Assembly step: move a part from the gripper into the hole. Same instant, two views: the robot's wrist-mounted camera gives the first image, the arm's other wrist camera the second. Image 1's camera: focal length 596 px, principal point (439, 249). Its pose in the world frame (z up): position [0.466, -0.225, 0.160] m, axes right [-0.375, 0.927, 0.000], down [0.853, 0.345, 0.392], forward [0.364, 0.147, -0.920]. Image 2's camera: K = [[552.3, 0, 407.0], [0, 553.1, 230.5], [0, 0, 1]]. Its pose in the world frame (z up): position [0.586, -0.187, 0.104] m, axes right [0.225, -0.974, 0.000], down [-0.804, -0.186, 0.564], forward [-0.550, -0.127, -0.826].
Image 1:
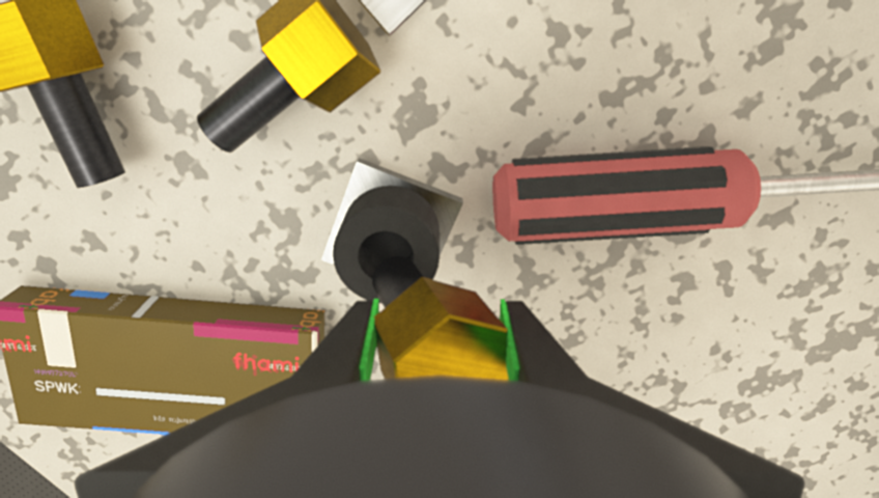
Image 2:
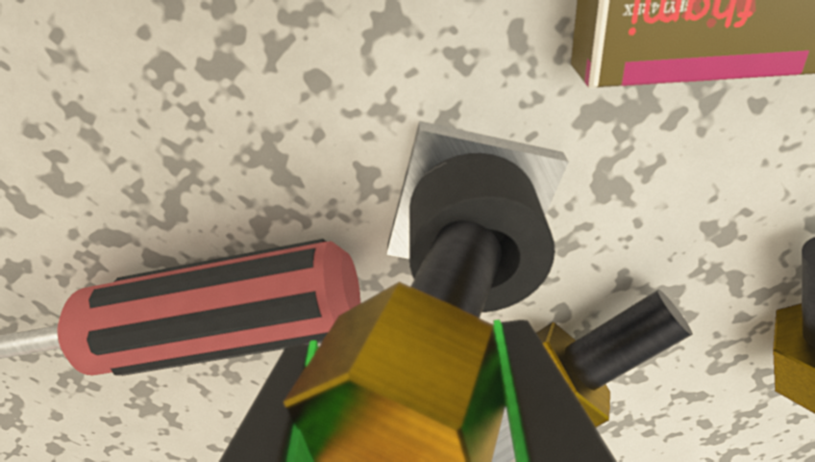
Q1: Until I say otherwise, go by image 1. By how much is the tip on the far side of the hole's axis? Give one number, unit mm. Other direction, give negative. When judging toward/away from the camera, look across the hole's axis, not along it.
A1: 4.2
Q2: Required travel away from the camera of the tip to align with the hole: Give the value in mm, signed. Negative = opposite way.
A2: -4.2
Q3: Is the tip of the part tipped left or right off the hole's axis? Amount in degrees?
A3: left, 19.4°
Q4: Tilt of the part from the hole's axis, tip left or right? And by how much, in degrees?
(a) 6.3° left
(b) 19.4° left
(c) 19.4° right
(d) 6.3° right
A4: b
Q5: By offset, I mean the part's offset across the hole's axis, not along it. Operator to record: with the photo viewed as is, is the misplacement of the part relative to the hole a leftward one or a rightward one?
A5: Rightward
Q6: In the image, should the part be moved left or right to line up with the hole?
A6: Left
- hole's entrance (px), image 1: (385, 257)
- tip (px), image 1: (395, 277)
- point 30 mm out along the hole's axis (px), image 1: (373, 315)
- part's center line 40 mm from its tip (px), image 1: (450, 366)
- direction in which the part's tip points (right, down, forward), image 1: [-0.33, -0.39, 0.86]
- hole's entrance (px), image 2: (481, 260)
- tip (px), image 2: (467, 248)
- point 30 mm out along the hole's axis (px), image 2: (505, 388)
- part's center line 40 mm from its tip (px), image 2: (387, 435)
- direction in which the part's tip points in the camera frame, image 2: [0.33, -0.55, 0.76]
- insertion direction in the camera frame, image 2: [0.00, -0.56, 0.83]
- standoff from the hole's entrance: 2.2 mm
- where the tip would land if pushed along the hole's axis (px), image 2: (466, 241)
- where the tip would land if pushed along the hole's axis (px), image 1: (395, 274)
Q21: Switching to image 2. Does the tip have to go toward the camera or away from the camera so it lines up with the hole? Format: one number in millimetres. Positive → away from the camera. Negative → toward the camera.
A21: 4.8
